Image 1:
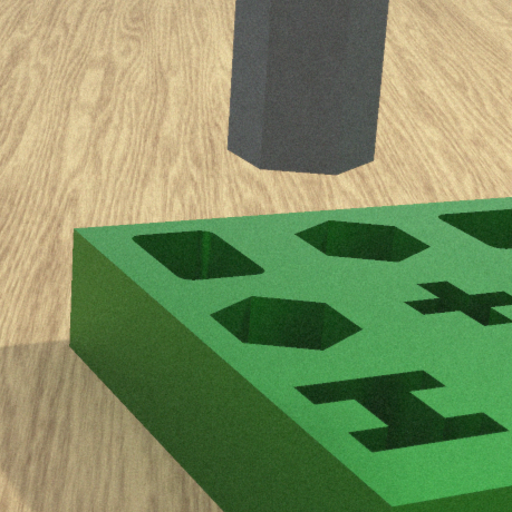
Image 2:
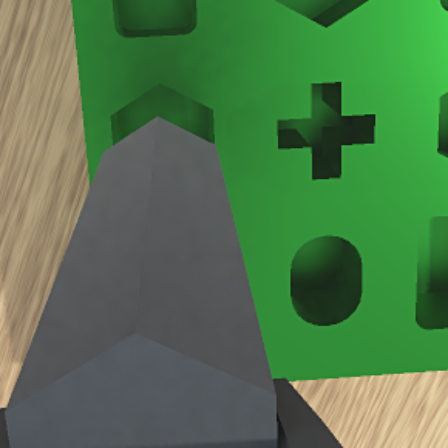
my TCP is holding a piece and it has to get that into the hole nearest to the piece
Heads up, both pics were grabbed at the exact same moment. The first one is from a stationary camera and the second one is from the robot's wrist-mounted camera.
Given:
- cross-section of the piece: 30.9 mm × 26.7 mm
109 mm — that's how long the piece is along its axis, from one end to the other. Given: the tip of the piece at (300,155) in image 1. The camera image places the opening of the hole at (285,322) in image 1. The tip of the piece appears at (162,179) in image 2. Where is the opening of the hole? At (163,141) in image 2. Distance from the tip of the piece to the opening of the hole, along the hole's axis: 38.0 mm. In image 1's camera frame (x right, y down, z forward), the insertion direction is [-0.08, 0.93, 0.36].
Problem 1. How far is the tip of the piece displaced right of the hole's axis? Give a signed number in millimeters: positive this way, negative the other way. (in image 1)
0

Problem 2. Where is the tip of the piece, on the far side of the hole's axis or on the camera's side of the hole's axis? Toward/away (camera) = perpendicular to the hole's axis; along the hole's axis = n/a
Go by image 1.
camera's side
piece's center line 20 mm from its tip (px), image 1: (307,60)
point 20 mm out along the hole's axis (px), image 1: (293,235)
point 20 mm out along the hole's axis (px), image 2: (164,158)
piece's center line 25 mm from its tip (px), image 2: (160,212)
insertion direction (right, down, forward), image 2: [-0.05, -0.30, 0.95]
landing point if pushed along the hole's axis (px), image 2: (161,144)
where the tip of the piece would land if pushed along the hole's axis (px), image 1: (285,323)
